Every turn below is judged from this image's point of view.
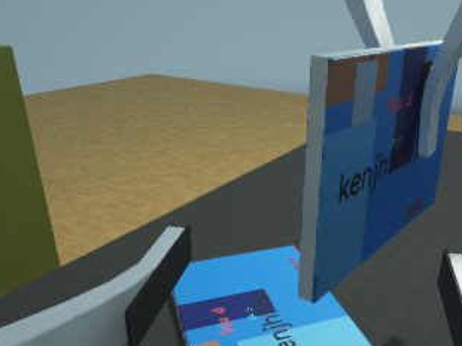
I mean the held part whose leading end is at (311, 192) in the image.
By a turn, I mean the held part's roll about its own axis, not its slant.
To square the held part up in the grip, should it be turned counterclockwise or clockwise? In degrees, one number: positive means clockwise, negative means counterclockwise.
-5
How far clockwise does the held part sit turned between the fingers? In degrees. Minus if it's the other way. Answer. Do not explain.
5
